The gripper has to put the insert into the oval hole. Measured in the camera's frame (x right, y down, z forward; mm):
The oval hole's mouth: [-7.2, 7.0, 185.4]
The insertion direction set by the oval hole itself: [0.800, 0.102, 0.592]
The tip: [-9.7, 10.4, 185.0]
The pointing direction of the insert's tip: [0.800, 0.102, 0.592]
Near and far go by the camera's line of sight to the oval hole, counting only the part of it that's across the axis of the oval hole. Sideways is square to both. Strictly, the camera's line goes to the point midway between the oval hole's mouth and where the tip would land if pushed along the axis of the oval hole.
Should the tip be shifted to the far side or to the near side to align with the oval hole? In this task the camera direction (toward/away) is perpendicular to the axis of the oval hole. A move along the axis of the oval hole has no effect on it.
Near side
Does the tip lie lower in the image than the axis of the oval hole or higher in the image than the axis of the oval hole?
Lower
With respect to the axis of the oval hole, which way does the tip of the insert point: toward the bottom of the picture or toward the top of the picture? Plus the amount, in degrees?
0°
